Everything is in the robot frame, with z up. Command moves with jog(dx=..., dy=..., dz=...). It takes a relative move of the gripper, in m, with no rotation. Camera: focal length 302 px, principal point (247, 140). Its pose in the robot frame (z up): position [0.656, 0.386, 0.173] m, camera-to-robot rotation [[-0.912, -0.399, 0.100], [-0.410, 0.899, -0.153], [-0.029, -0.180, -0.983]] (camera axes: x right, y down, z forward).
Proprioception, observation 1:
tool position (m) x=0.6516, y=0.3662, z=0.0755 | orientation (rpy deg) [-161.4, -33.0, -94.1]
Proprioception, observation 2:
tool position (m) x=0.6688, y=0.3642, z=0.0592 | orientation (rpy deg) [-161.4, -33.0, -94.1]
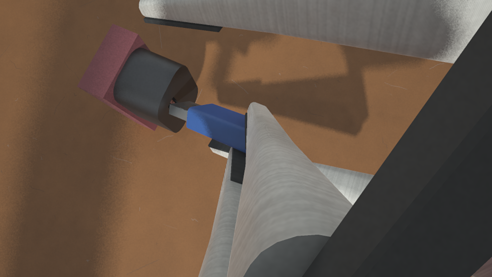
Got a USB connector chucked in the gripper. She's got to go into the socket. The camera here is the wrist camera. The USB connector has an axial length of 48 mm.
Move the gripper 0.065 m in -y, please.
jog(dx=0.0000, dy=-0.0650, dz=0.0000)
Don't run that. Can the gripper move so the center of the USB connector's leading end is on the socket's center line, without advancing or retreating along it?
jog(dx=0.0000, dy=-0.0001, dz=-0.0033)
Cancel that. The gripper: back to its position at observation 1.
jog(dx=-0.0172, dy=0.0020, dz=0.0163)
